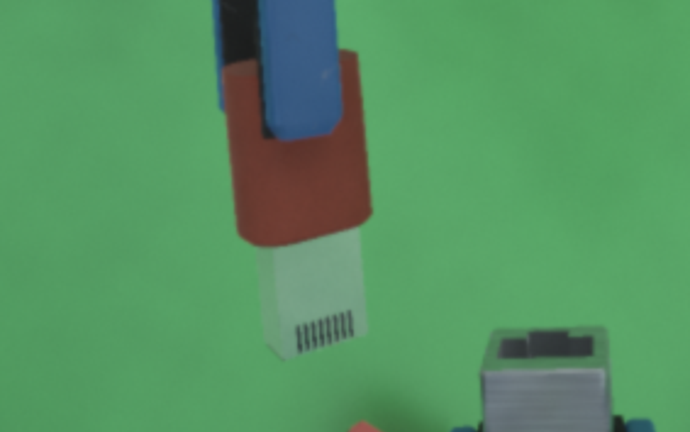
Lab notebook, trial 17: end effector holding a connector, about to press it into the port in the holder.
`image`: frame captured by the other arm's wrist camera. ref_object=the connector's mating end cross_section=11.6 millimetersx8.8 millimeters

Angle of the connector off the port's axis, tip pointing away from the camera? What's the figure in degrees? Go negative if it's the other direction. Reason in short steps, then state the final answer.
If it were straight, the connector would be seen about 71° from end-on
It's seen about 66° from end-on
Its tail end leans 71 - 66 = 5° nearer to the camera, so its tip points further from the camera
Answer: 5
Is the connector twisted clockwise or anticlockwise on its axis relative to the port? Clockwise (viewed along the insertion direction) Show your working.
Across its tip, its midline runs from (273, 353) to (357, 326)
Matched to the port, that would run from (272, 340) to (360, 338)
So it's rolled about 37° anticlockwise
Answer: anticlockwise
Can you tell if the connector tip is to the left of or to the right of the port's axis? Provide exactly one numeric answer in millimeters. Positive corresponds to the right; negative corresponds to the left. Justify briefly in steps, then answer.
Tip at (316, 339), port at (546, 347)
Gap along the axis ≈ 1.7 mm
Pushed straight in, it lands at (317, 353)
Its miss has a component of 228.6 px to the left
Scale that way ≈ 7.89 px/mm
Offset = 228.6 / 7.89 = 29.0 mm
Answer: -29.0
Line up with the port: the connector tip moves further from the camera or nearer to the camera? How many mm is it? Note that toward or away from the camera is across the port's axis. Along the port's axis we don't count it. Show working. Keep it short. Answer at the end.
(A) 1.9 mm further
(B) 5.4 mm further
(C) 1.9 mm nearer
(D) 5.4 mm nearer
Tip at (316, 339), port at (546, 347)
Gap along the axis ≈ 1.7 mm
Pushed straight in, it lands at (317, 353)
Its miss has a component of 15.7 px further from the camera
Scale that way ≈ 2.89 px/mm
Offset = 15.7 / 2.89 = 5.4 mm
Answer: D
